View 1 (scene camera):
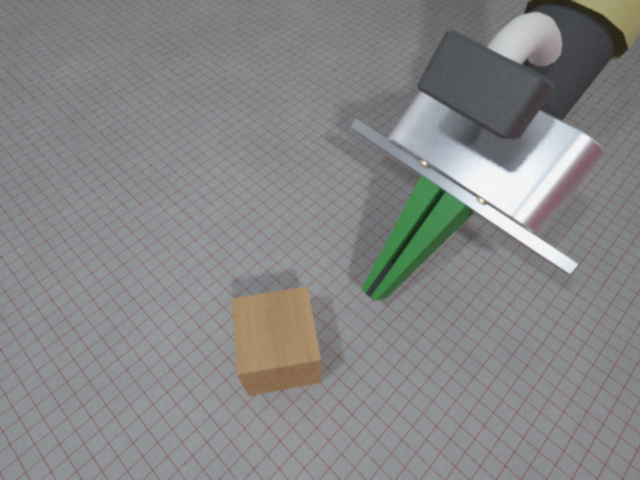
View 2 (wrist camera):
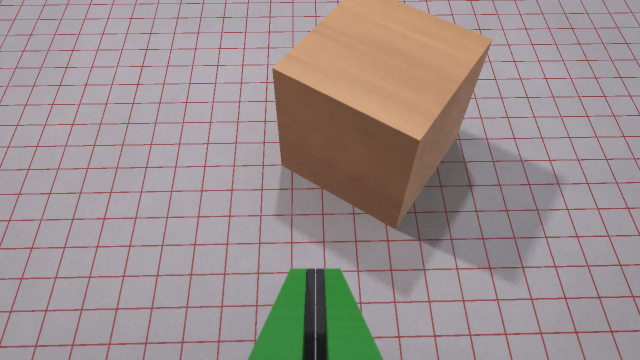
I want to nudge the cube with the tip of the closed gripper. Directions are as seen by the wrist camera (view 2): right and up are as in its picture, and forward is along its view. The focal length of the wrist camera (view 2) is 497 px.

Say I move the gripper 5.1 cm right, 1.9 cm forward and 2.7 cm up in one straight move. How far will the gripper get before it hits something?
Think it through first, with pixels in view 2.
Path of the gripper's tip: (315, 306) to (521, 178)
Height above the table: 2.0 cm to 2.0 cm
Nothing is in the way.
Answer: All the way

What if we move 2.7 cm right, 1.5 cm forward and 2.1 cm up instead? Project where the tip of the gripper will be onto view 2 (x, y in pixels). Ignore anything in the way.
(430, 203)
